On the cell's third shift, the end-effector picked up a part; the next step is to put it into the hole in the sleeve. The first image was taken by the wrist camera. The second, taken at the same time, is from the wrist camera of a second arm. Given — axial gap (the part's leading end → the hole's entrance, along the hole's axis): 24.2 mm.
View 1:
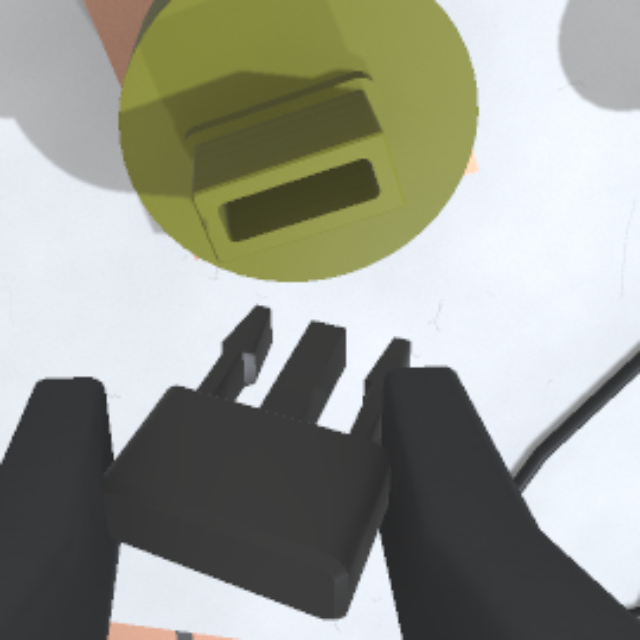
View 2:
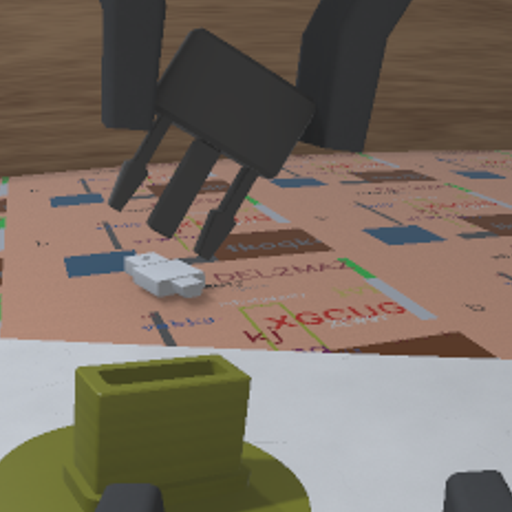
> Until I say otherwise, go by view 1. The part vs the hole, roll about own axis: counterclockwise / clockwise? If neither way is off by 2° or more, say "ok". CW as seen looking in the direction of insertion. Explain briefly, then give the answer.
Across its leading end, its midline runs from (255, 322) to (410, 360)
Matched to the hole, that would run from (260, 342) to (407, 339)
So it's rolled about 17° clockwise
Final answer: Clockwise
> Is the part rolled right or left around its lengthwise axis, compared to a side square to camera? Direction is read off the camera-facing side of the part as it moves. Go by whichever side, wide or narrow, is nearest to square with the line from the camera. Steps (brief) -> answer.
Across its leading end, its midline runs from (255, 322) to (410, 360)
Square to the camera, that would run from (260, 300) to (402, 382)
So it's rolled about 22° left
Final answer: Left
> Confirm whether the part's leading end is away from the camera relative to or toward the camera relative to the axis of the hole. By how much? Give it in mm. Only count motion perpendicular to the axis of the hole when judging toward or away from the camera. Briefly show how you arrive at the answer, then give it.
View 1: leading end at (330, 340), hole at (298, 201)
View 2: leading end at (157, 231), hole at (164, 372)
Let g be the gap along the axis, d the offset away from view 1's camera, and s the offset to the right in view 1
s ≈ 0.7 mm
In view 1 it looks 18.7 mm out along the axis: 0.45 g + 0.89 d - 0.01 s = 18.7
In view 2 it looks 25.5 mm out along the axis: 0.93 g + 0.35 d - 0.12 s = 25.5
Solving: g = 24.2 mm, d = 8.8 mm
Final answer: Away, 8.8 mm
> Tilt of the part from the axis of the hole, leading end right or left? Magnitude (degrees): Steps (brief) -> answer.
Leading end at (330, 340)
30 mm back along its center line: (236, 510)
If it were straight, that would be at (364, 516)
The difference has a component of 126.6 px left
At about 9.78 px/mm, that's 126.6 / 9.78 = 12.9 mm
Its tail end leans asin(12.9 / 30) = 25° that way, so its leading end points right
Final answer: Right, 25°
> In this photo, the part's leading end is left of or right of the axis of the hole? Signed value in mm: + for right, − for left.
0.7
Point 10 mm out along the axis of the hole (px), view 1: (304, 232)
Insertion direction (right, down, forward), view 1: [0.02, -0.43, 0.90]
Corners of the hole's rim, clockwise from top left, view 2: (95, 370), (213, 359), (231, 372), (109, 385)
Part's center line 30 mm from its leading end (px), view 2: (239, 92)
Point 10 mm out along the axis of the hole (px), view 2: (168, 319)
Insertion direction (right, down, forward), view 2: [-0.12, 0.95, 0.30]
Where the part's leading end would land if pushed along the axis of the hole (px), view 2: (147, 355)
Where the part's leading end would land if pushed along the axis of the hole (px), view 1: (312, 250)
